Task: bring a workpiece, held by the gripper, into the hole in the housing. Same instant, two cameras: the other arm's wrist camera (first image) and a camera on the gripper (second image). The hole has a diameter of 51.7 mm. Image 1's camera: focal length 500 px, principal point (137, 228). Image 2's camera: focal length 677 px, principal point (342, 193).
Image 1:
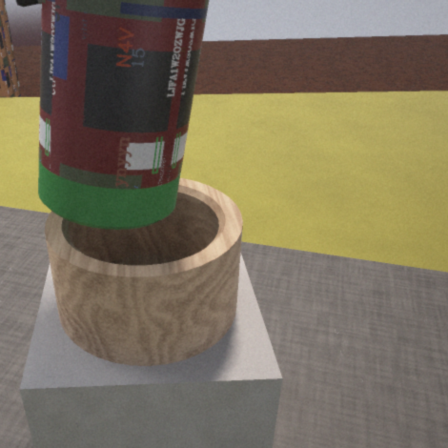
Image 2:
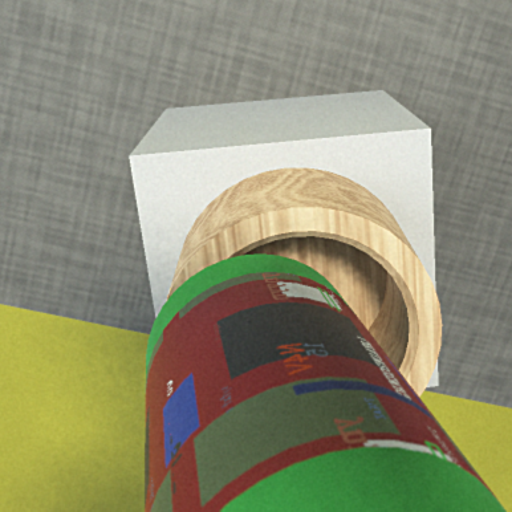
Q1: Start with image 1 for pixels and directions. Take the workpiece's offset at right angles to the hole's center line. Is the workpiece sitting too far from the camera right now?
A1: Yes
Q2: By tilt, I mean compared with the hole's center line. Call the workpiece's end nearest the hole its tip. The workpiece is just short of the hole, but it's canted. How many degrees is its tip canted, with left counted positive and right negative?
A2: +9.3°
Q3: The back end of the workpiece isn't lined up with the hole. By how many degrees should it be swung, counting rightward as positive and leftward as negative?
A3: -9.3°
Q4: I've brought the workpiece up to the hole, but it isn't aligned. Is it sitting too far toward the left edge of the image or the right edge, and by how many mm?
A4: The left edge, 12 mm
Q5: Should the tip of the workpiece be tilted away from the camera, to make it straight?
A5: Yes
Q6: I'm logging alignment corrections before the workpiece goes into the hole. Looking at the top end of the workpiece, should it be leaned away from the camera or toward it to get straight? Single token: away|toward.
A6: toward
